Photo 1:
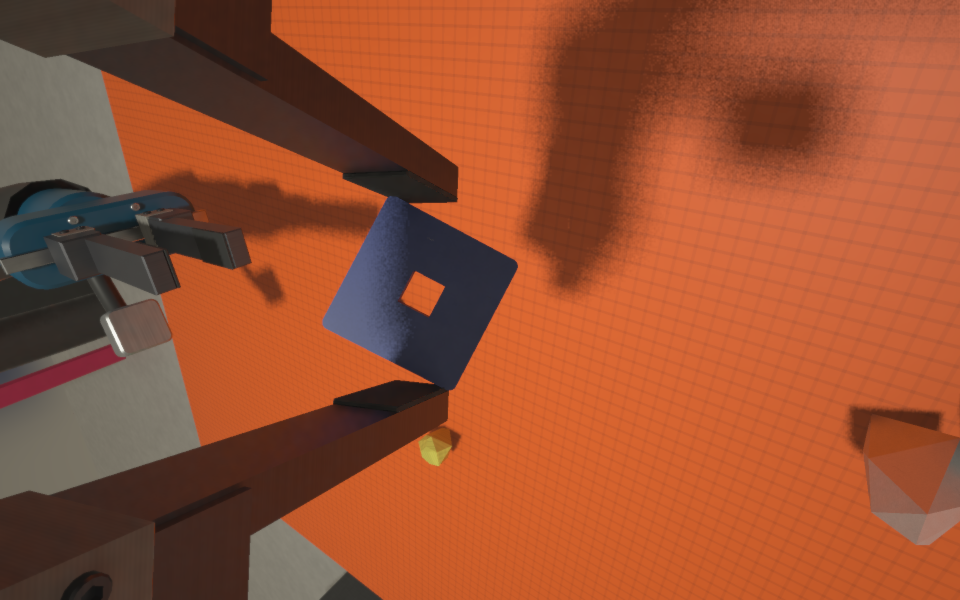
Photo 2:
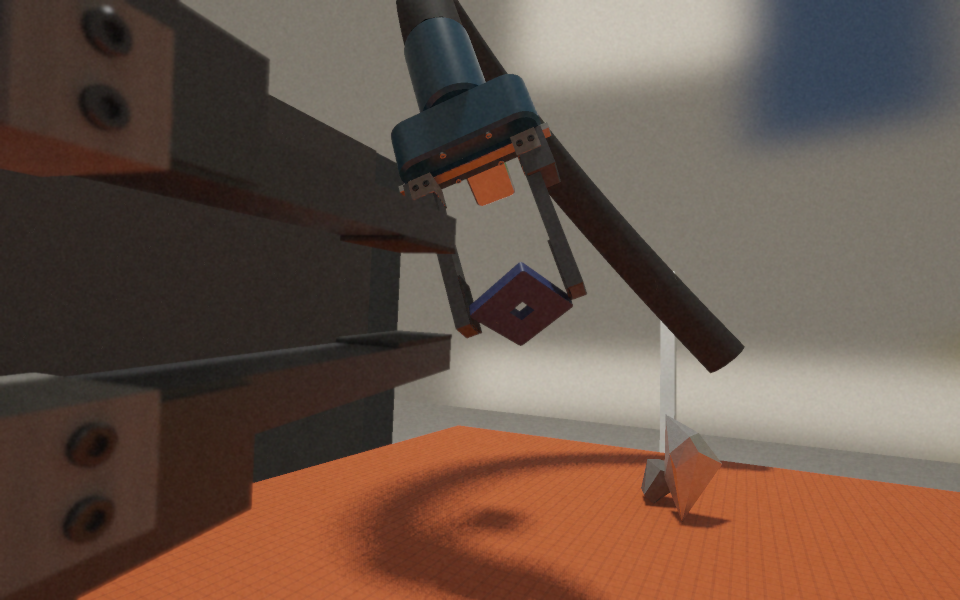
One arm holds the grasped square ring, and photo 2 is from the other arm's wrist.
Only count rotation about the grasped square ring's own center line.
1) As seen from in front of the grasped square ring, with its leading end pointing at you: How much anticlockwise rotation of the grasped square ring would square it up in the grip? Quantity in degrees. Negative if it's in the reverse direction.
-25
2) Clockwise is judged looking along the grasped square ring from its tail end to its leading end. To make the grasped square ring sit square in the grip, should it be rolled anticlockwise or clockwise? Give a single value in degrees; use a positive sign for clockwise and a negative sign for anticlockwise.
-25
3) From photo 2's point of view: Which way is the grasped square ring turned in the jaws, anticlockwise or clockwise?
Anticlockwise
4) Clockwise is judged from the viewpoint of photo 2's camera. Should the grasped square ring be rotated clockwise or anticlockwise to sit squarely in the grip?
Clockwise
